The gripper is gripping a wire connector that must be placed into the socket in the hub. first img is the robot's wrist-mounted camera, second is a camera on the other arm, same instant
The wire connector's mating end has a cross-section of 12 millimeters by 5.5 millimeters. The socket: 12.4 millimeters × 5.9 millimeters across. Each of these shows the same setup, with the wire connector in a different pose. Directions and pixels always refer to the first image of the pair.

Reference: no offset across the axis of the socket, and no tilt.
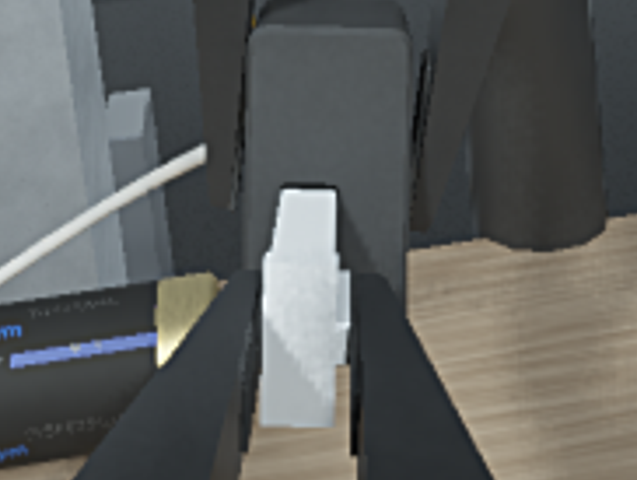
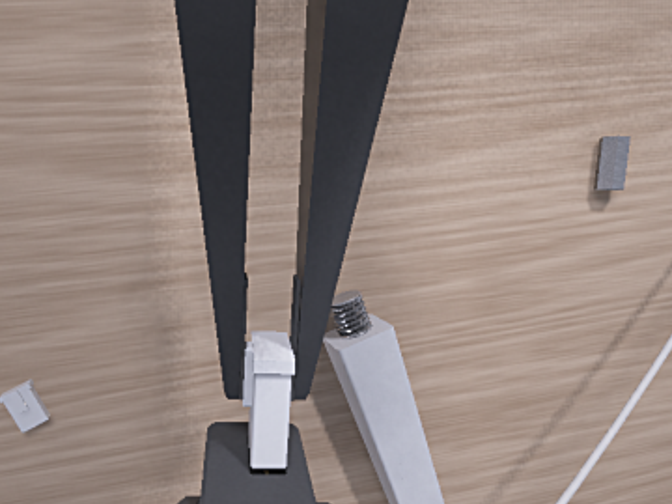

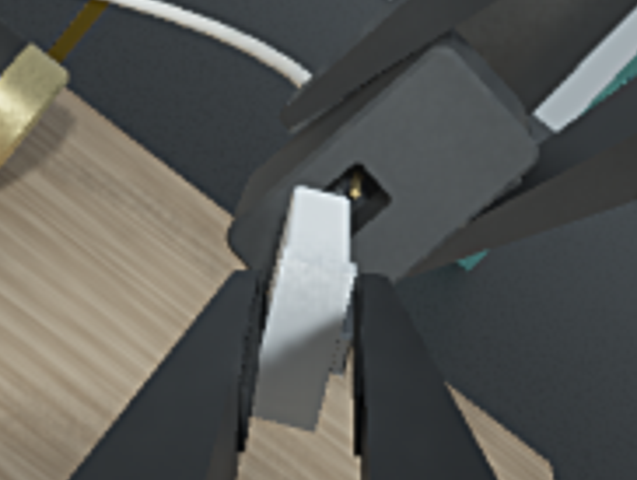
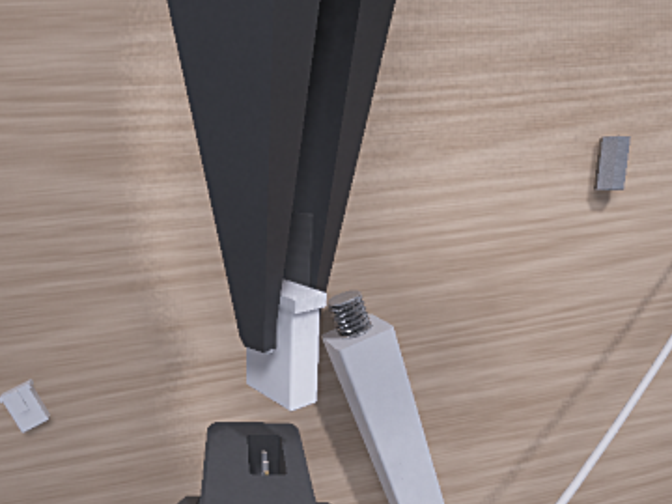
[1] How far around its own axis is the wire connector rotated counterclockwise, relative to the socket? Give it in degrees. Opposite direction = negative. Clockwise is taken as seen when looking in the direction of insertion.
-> +33.9
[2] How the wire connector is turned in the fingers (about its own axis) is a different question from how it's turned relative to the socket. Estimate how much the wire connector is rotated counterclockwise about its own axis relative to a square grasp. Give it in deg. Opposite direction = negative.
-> -12.5
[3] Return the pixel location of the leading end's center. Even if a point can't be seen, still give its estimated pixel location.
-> (308, 249)
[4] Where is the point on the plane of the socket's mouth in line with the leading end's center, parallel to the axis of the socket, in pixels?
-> (317, 208)

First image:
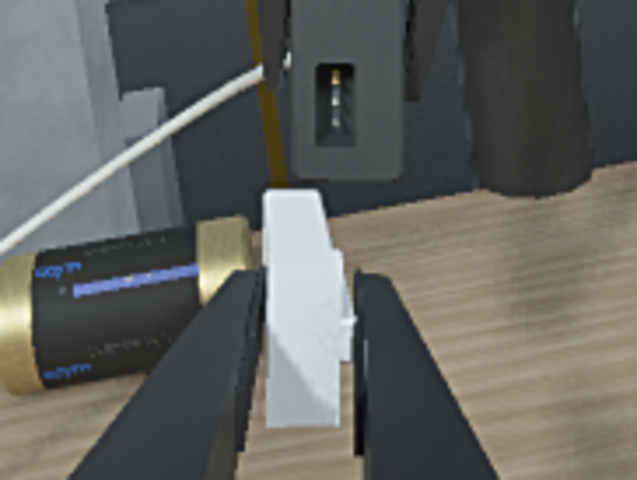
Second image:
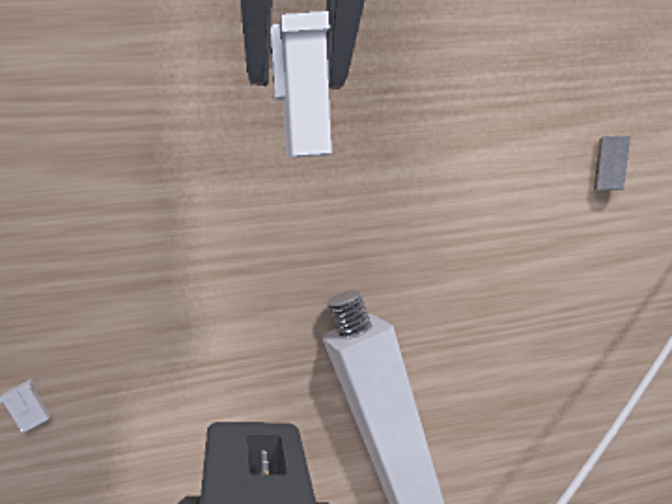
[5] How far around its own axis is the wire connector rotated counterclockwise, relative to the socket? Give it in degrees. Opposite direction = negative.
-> -1.6
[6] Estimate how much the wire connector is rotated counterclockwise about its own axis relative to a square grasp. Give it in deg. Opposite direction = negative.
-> 0.0
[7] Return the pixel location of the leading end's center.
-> (290, 249)
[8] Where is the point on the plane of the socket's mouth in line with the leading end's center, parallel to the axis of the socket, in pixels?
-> (309, 105)

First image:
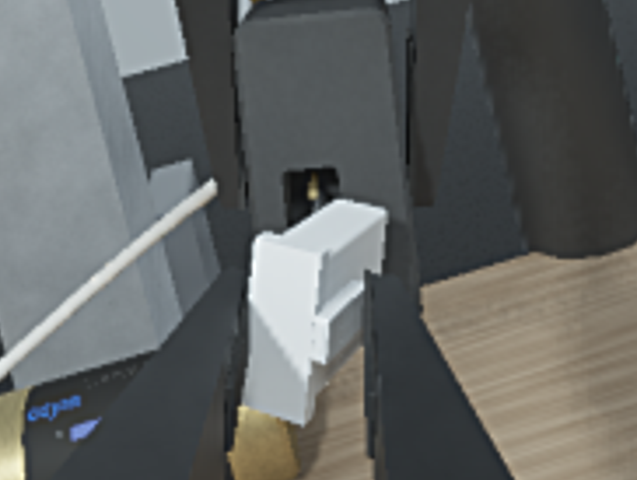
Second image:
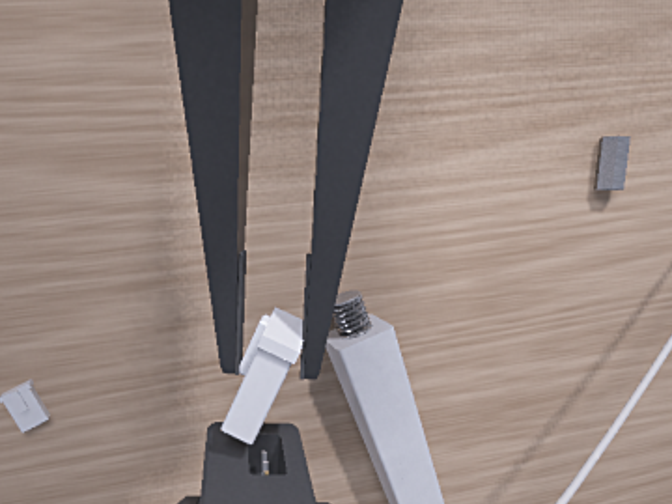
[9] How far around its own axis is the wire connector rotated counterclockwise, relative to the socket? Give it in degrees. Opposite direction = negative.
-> -11.7
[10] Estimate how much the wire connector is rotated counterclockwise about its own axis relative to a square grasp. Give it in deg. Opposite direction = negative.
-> -4.7
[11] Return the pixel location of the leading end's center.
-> (355, 265)
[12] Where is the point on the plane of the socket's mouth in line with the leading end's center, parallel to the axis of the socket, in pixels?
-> (355, 245)
